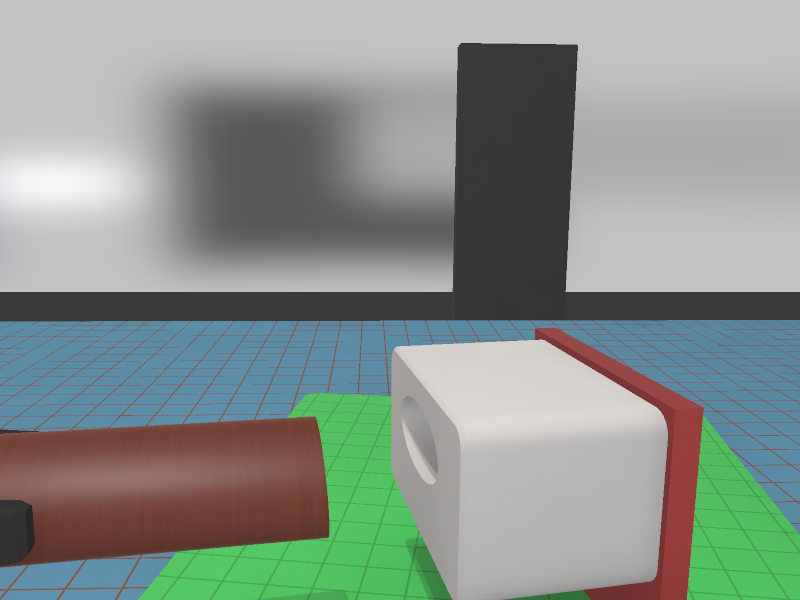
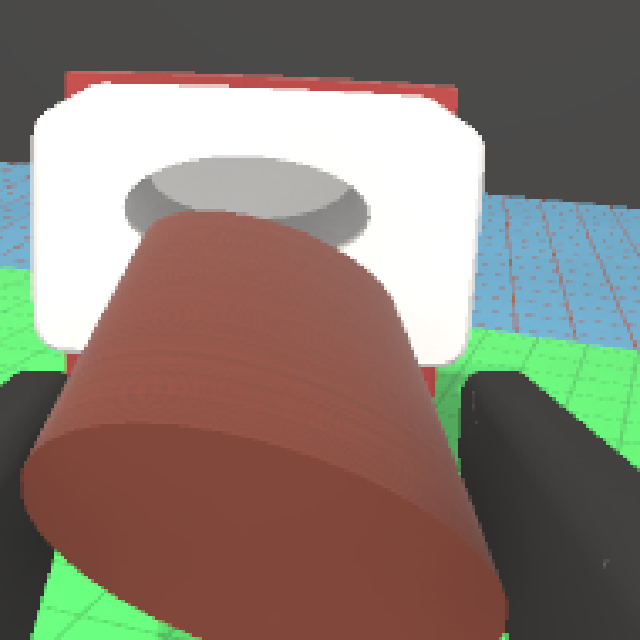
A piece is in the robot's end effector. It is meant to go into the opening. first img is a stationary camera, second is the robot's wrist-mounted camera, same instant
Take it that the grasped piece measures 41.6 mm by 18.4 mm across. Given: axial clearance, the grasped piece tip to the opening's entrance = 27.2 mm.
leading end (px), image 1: [320, 472]
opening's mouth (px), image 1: [417, 437]
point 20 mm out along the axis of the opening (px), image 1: [345, 443]
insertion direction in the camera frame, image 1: [0.98, -0.03, 0.21]
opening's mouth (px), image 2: [246, 211]
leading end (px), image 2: [271, 283]
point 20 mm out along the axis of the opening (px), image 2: [244, 234]
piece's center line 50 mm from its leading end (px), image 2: [270, 384]
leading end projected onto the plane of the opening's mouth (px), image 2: [271, 246]
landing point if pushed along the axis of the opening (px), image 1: [421, 464]

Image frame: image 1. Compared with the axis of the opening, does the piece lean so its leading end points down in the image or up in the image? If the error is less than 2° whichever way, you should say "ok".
ok

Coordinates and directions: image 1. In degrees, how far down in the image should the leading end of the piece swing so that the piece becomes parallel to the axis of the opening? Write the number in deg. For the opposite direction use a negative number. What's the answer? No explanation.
0

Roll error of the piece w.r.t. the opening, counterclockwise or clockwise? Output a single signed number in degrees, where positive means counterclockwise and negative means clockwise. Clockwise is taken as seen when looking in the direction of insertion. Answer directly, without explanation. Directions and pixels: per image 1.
-18

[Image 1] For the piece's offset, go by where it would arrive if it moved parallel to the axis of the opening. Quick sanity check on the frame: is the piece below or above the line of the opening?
Below

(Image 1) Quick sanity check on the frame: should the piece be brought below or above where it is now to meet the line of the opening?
Above

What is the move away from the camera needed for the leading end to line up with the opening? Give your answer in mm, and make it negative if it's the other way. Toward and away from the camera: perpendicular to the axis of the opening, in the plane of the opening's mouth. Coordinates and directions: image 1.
2

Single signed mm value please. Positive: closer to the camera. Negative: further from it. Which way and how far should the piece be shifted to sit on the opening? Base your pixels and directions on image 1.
-2

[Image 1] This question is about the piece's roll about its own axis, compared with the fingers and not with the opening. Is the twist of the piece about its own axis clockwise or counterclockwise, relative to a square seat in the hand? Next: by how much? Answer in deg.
clockwise, 21°

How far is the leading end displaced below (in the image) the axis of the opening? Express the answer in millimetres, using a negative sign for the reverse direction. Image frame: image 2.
6

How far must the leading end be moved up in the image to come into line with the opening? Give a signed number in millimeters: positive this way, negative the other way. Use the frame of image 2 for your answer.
6
